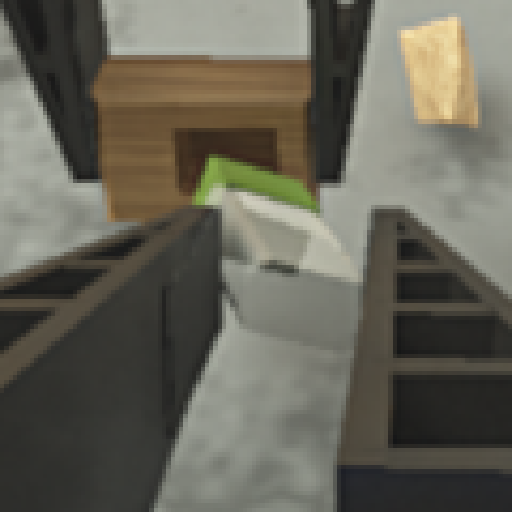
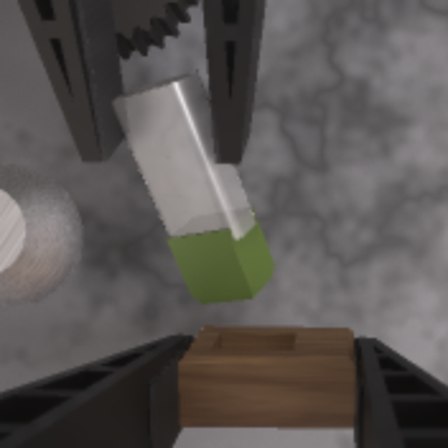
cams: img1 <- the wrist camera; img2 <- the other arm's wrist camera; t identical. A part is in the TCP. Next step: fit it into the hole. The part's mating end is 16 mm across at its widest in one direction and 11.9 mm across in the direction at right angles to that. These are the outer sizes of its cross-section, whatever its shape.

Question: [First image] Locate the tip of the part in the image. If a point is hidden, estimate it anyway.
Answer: (241, 196)
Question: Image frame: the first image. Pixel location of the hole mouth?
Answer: (227, 163)
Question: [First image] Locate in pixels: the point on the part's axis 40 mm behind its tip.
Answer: (295, 287)
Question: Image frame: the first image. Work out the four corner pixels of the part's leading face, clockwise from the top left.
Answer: (213, 158), (287, 180), (267, 232), (193, 212)
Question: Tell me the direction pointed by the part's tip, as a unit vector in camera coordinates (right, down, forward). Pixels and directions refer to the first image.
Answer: [-0.33, -0.30, 0.90]
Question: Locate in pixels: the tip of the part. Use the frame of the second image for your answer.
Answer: (237, 290)
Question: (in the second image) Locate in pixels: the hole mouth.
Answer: (255, 340)
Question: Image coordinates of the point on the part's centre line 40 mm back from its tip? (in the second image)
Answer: (167, 120)
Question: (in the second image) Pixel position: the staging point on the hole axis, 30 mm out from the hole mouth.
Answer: (254, 210)
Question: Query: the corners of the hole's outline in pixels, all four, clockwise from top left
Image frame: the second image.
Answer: (221, 331), (296, 332), (293, 350), (211, 348)
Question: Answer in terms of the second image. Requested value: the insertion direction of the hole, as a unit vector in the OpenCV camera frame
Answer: [-0.02, 0.97, 0.24]
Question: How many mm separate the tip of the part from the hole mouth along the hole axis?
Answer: 11.8 mm
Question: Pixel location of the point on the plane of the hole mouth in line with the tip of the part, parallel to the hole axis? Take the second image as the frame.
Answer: (238, 340)
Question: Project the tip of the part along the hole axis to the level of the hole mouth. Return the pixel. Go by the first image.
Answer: (249, 161)
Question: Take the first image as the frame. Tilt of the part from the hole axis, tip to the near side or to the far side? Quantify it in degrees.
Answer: Far side, 17 deg
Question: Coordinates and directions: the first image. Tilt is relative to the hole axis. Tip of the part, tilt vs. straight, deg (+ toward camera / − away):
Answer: -17°
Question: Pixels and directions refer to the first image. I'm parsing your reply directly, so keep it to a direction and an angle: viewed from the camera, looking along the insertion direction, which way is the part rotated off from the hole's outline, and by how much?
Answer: clockwise 24°
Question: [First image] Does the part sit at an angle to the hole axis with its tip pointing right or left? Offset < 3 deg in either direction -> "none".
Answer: Left
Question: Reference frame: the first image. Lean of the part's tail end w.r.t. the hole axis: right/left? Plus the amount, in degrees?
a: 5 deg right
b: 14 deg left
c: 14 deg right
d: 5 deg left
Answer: c
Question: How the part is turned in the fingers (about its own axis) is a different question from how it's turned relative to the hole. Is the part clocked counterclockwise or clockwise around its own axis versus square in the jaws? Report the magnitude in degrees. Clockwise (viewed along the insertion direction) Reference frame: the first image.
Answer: Clockwise, 22 deg
